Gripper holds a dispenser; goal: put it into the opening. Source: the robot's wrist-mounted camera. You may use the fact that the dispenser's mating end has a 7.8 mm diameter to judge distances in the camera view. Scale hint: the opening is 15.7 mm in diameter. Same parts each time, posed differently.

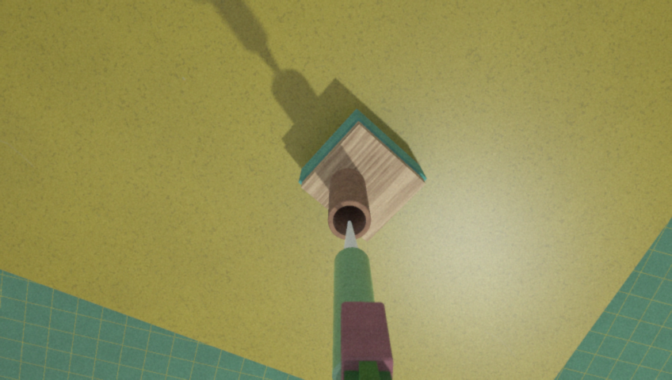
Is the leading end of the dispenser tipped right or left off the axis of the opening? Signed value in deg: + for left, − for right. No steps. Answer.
0
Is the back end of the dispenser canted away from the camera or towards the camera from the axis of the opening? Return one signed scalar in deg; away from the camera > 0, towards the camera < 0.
0

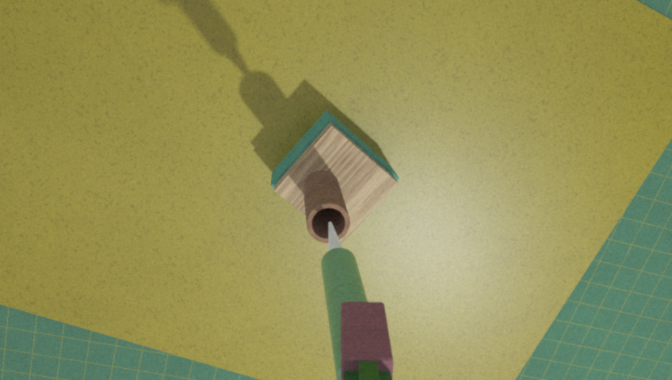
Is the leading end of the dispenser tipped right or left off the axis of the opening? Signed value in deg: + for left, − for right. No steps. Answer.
0
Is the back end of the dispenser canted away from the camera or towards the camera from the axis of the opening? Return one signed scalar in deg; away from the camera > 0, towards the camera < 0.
0

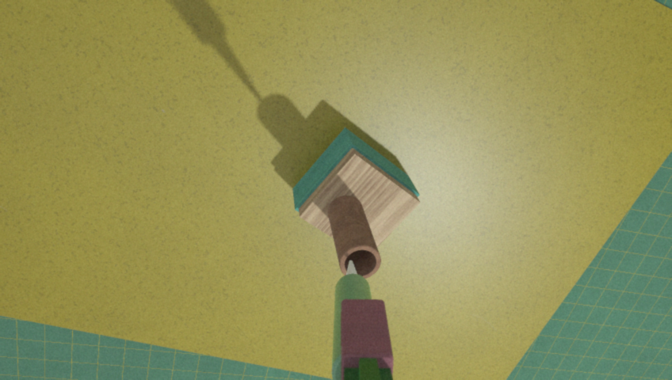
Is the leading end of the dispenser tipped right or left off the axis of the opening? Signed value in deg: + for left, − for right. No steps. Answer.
-3
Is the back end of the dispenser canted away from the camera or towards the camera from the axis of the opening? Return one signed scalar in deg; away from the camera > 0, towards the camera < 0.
-21

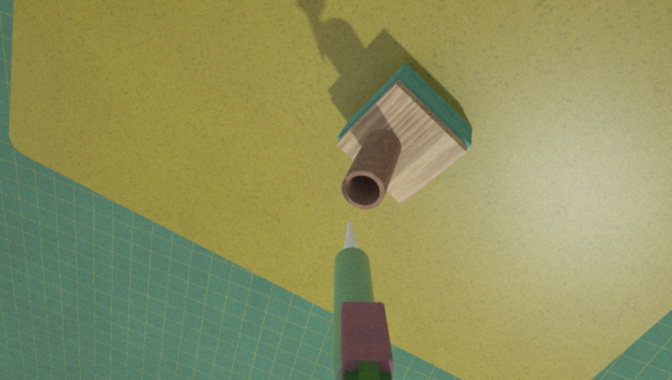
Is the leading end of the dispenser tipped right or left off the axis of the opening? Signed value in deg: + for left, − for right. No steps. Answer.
+10
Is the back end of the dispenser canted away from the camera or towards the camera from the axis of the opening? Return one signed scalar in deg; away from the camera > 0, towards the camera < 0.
-14

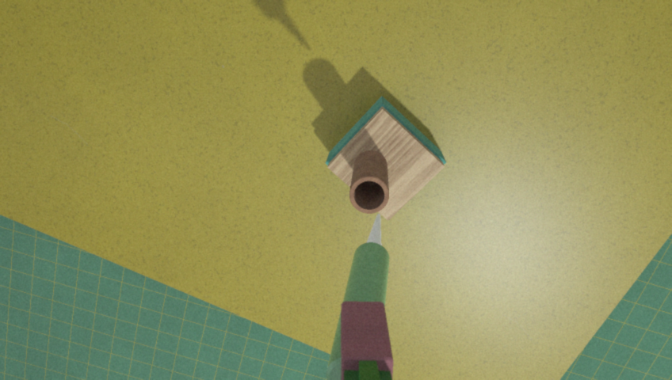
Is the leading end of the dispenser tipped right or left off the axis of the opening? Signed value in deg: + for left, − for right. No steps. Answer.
-4
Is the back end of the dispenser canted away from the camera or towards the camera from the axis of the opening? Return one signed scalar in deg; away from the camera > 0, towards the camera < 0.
+2

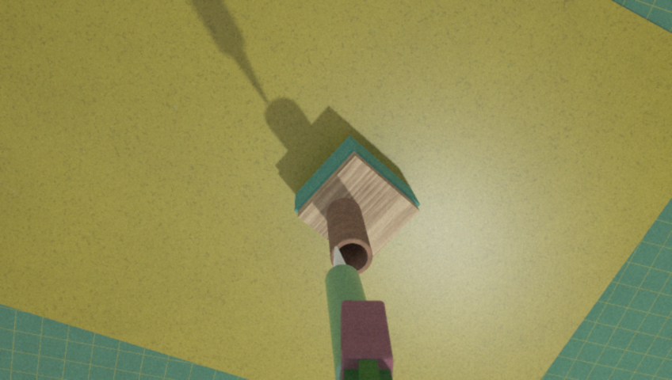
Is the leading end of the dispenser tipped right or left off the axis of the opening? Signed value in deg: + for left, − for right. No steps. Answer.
+2
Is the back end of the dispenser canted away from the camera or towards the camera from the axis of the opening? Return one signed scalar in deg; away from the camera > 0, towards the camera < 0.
-9

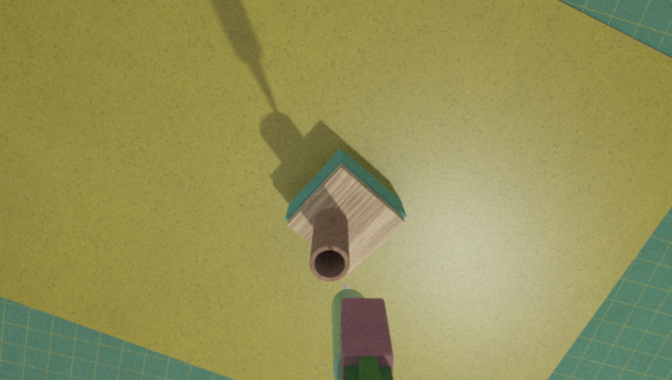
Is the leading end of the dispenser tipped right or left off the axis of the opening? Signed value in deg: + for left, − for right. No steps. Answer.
+1
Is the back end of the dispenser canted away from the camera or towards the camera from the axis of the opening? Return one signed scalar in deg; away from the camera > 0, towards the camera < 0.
-18

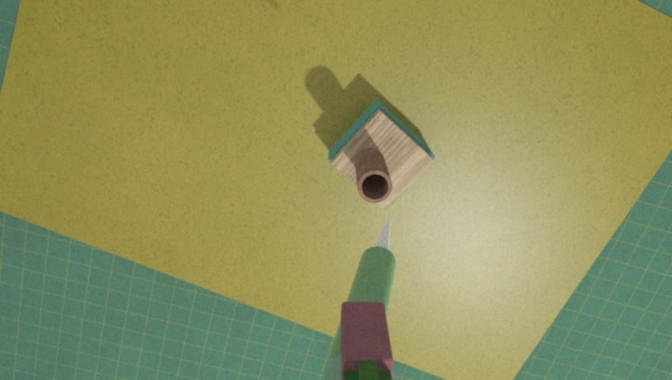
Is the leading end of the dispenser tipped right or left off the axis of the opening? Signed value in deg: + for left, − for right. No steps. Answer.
-11
